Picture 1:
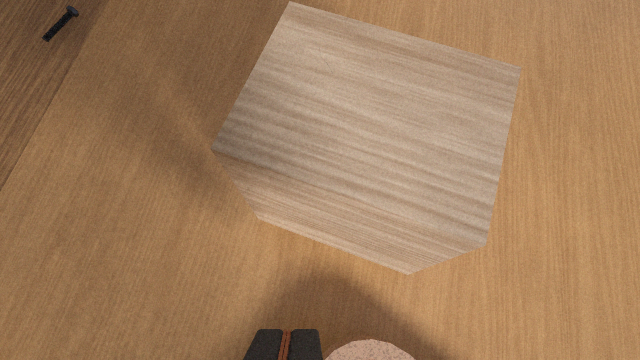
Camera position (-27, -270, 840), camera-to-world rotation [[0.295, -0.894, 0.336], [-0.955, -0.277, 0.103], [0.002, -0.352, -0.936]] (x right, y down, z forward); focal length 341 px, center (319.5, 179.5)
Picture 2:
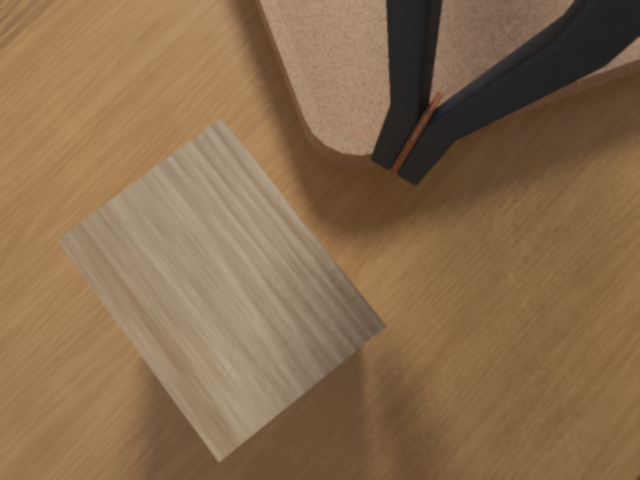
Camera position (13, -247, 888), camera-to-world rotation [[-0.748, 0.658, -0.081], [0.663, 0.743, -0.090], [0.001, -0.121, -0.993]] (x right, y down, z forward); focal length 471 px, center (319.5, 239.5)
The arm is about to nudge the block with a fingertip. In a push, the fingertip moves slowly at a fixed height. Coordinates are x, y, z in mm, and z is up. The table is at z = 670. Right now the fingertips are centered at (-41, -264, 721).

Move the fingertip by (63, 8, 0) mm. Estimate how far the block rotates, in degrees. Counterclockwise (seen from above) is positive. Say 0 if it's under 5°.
-11

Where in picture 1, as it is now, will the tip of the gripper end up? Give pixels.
(323, 165)

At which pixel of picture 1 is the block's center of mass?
(358, 161)
